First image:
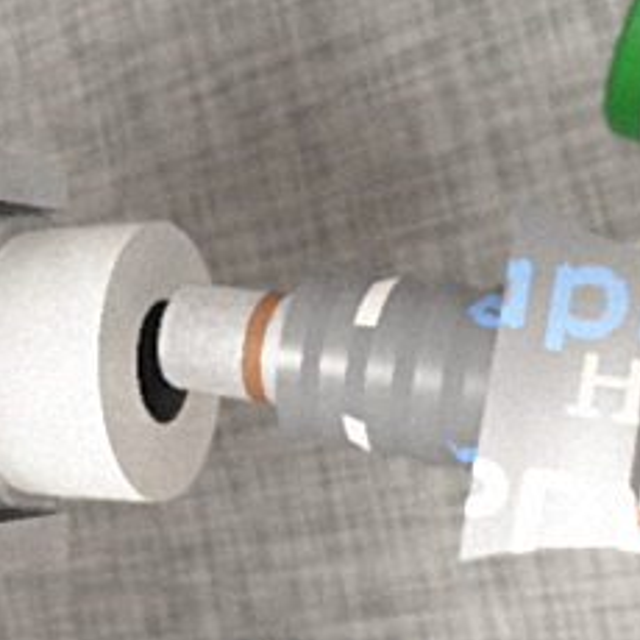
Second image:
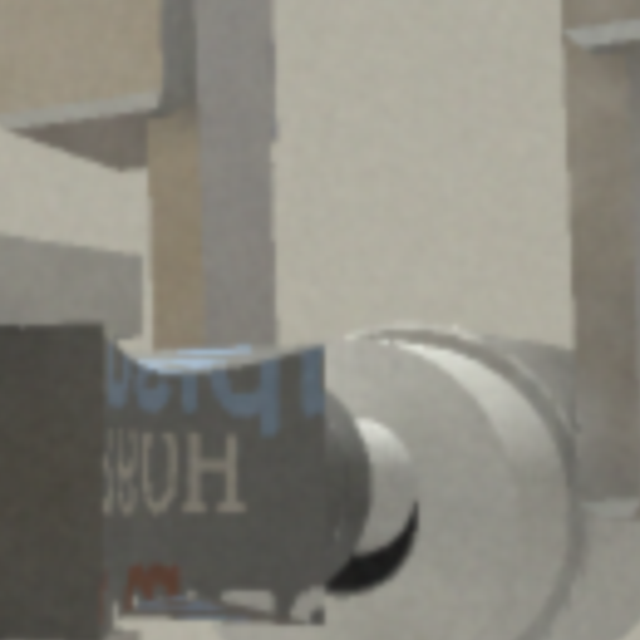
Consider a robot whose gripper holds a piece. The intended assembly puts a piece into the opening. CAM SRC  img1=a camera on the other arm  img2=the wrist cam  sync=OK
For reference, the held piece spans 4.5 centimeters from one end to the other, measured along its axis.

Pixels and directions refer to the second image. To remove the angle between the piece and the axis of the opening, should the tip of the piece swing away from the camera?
Yes
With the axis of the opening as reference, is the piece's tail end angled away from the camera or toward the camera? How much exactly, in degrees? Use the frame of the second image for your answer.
8 deg away
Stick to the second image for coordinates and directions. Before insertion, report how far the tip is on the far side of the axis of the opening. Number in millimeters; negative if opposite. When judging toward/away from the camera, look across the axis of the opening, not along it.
-2.1
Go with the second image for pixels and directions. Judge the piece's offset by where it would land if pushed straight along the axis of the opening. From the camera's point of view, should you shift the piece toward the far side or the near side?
The far side
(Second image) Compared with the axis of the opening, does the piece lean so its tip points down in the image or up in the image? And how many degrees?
1 deg down
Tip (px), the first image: x=182, y=334
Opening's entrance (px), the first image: x=164, y=361
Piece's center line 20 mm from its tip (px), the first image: x=438, y=372
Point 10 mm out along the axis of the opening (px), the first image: x=282, y=361
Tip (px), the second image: x=357, y=486
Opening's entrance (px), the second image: x=340, y=516
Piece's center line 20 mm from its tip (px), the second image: x=183, y=484
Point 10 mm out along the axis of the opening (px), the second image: x=281, y=519
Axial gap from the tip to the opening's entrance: 2.5 mm
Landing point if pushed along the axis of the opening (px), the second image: x=371, y=486
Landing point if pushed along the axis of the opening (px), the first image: x=154, y=335
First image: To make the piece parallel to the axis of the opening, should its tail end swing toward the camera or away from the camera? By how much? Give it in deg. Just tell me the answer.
1 deg away
